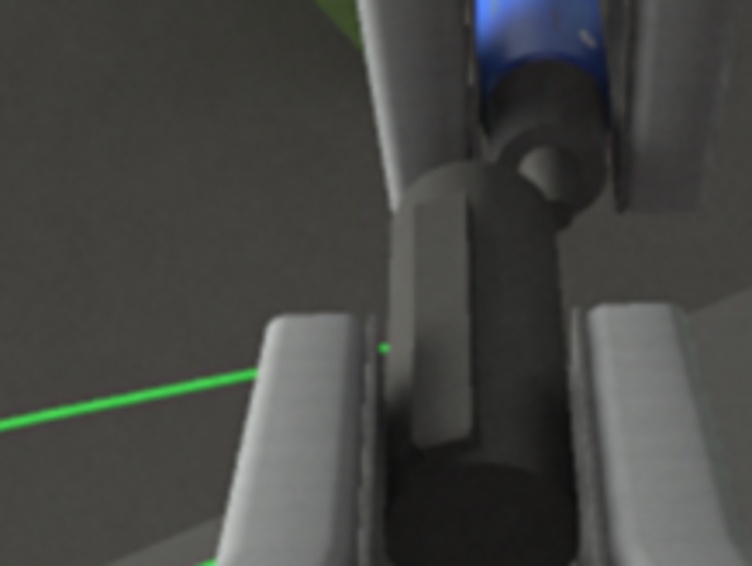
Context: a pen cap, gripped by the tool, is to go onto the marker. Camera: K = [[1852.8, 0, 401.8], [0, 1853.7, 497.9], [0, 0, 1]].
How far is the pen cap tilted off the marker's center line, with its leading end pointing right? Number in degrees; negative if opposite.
0
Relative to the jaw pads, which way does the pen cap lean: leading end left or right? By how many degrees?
0°
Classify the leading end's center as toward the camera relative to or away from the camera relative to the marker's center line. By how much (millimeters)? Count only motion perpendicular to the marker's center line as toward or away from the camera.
0.0 mm
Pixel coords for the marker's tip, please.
(554, 216)
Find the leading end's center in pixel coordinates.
(473, 229)
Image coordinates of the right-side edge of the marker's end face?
(574, 215)
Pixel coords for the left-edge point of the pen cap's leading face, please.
(391, 234)
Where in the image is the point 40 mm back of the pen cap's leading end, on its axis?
(481, 512)
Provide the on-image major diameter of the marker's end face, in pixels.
40 px
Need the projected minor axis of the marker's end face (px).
33 px
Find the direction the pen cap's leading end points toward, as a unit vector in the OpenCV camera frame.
[0.01, -0.68, 0.74]
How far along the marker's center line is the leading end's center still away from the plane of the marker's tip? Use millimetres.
1.2 mm
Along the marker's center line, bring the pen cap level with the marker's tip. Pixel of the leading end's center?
(473, 222)
